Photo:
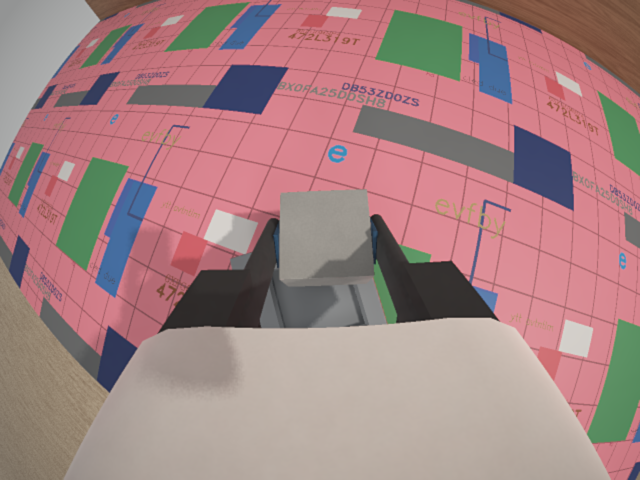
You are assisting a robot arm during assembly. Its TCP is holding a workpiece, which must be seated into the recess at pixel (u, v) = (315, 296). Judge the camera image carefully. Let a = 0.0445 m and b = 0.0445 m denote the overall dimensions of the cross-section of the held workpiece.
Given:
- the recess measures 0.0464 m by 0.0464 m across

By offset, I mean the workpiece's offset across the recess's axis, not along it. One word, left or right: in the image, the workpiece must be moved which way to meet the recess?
left
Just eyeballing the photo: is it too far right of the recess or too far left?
It's too far right.
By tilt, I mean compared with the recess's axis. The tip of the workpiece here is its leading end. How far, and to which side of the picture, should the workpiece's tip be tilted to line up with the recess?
5° to the right
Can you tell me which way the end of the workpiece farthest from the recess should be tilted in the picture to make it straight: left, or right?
Left
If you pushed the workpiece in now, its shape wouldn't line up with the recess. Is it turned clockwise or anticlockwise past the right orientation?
It's turned clockwise past it.
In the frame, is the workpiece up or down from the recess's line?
It's up from the line in the frame.
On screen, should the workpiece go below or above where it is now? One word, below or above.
below
